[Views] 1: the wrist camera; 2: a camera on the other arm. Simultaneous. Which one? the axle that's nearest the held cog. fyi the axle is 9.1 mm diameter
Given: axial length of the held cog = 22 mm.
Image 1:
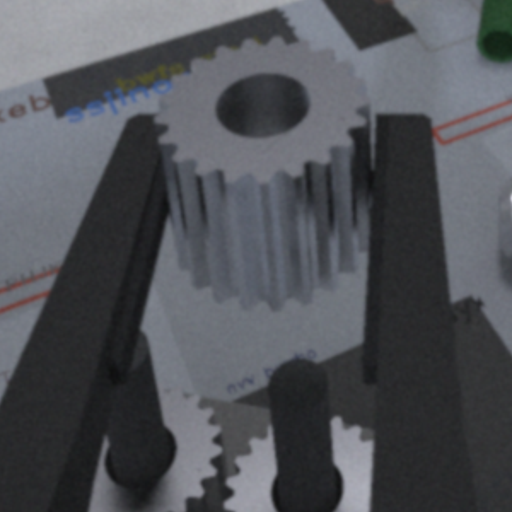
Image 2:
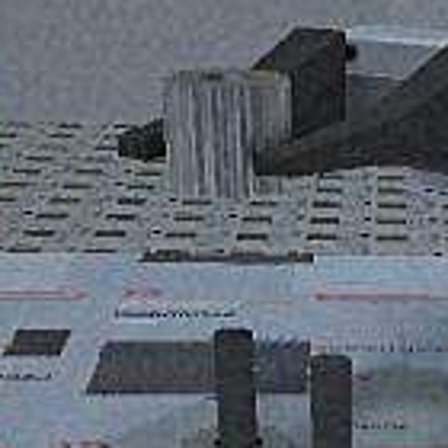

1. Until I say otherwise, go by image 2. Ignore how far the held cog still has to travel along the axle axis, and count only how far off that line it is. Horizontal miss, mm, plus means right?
1.1 mm
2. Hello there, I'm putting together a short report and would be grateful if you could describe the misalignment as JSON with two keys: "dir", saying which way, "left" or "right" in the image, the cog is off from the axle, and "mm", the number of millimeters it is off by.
{"dir": "right", "mm": 1.1}
